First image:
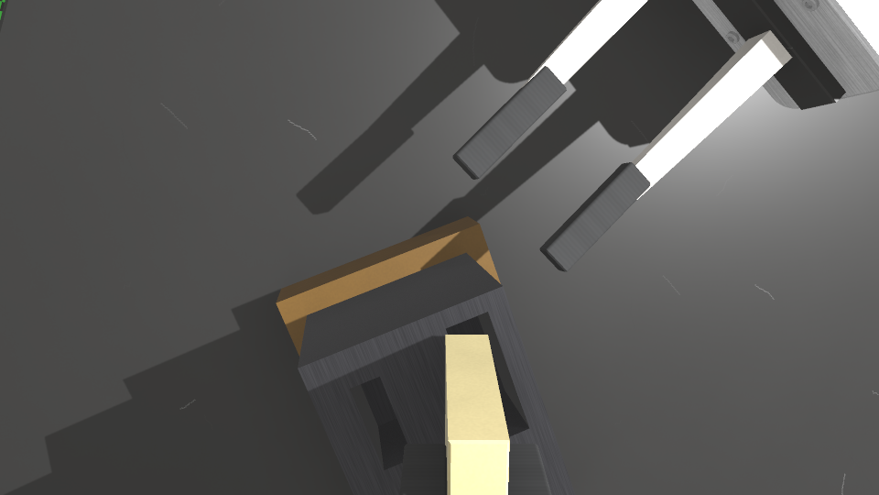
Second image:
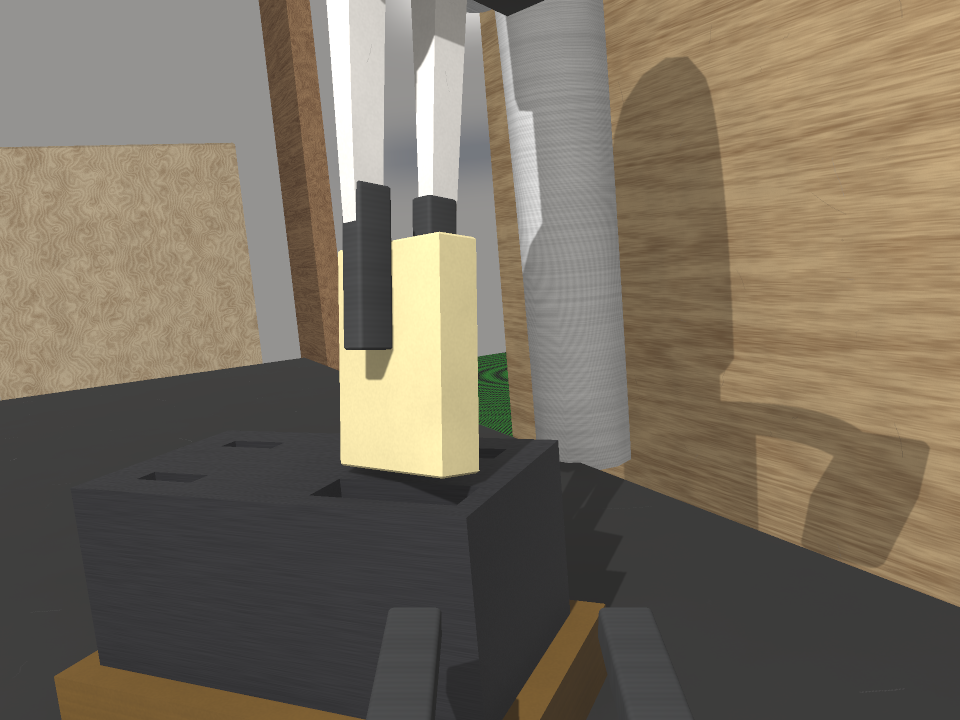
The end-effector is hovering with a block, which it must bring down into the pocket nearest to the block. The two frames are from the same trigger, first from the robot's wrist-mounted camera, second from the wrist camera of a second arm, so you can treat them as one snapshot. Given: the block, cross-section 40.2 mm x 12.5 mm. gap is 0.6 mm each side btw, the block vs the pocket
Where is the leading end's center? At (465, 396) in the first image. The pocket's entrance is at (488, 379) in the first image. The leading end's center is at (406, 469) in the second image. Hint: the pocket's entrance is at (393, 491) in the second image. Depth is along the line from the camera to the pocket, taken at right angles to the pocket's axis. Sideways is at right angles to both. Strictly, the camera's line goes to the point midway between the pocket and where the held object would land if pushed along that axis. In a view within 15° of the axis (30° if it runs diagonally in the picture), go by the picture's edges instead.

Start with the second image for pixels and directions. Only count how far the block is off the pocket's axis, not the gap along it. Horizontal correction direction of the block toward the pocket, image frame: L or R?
L
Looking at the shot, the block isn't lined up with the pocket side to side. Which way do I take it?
Left
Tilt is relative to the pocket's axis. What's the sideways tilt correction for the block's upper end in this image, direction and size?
Left, 5°
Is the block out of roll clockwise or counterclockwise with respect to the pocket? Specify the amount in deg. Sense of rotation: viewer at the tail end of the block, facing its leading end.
20° clockwise
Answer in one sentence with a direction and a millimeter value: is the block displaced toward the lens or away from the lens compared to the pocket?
It is displaced 7.6 mm away from the lens.
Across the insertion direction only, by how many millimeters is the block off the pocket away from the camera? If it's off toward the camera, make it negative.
+7.6 mm
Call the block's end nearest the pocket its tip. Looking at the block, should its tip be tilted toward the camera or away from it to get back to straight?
away
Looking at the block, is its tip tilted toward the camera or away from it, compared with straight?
toward
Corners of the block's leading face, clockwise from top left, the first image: (447, 335), (485, 335), (483, 453), (446, 453)
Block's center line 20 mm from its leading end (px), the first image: (469, 430)
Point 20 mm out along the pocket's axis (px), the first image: (505, 407)
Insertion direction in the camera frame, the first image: [-0.16, -0.18, 0.97]
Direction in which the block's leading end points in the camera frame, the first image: [0.00, -0.24, 0.97]
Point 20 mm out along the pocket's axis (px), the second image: (385, 413)
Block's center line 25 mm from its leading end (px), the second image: (405, 373)
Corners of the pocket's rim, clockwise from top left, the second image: (308, 495), (339, 478), (480, 486), (456, 505)
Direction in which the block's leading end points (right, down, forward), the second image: [0.01, 1.00, -0.01]
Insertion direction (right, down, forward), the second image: [0.08, 0.99, 0.15]
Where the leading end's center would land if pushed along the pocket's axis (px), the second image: (407, 480)
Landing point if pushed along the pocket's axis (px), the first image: (463, 392)
